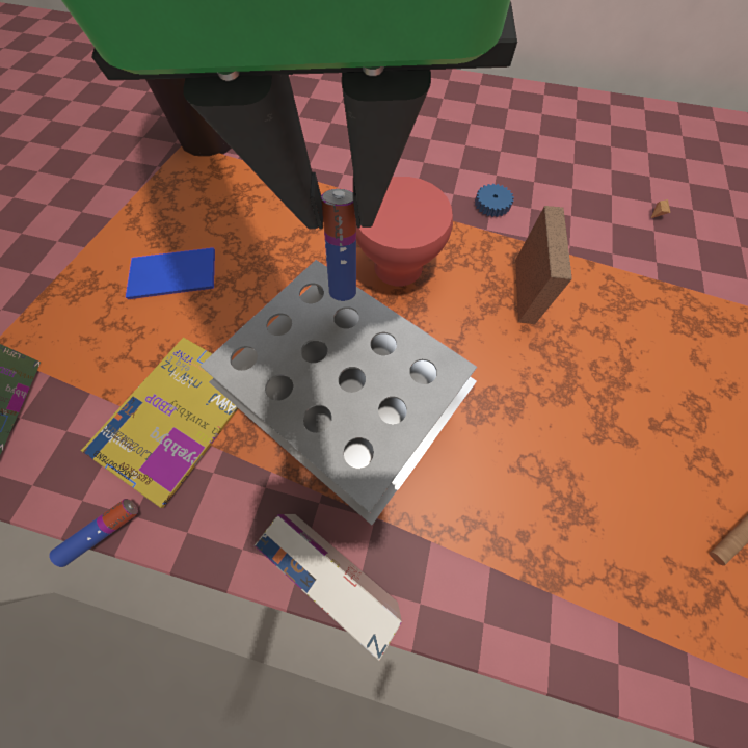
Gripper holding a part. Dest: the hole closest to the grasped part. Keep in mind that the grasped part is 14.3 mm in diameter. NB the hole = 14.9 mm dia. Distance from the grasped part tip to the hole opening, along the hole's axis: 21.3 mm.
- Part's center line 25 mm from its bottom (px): (341, 250)
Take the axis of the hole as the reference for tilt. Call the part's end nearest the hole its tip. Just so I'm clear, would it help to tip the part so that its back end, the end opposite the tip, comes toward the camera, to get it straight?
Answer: Yes
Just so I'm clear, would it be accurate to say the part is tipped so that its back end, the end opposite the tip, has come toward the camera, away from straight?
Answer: No
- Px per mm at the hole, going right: 1.7
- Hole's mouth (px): (346, 317)
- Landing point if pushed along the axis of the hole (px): (346, 314)
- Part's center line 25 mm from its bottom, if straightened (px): (337, 259)
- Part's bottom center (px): (342, 292)
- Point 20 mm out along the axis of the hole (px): (343, 297)
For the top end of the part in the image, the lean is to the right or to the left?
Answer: right
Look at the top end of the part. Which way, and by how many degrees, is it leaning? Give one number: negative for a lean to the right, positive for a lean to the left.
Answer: -6°
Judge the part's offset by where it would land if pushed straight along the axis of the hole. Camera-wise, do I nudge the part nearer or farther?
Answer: nearer
